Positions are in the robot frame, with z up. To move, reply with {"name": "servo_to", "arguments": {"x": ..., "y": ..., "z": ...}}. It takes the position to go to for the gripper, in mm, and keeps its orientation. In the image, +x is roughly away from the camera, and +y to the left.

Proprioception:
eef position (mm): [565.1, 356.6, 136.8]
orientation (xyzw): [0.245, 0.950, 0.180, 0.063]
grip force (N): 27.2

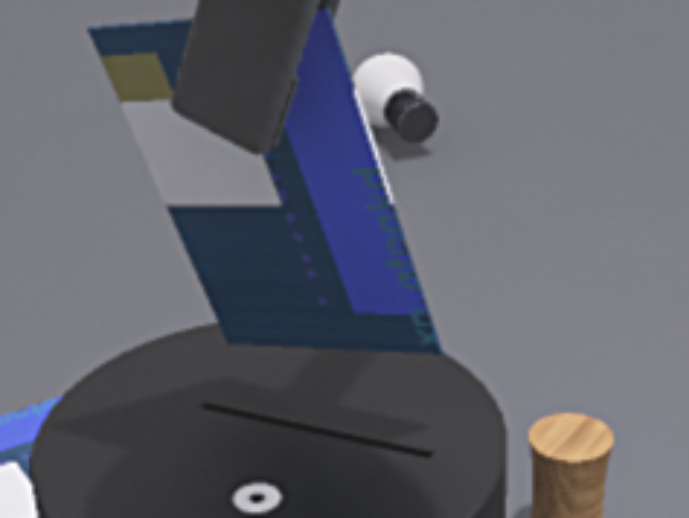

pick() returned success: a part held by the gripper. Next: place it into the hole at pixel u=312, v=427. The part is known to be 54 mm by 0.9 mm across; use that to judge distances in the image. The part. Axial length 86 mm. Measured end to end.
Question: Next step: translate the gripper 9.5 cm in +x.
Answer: {"name": "servo_to", "arguments": {"x": 660.1, "y": 356.6, "z": 136.8}}
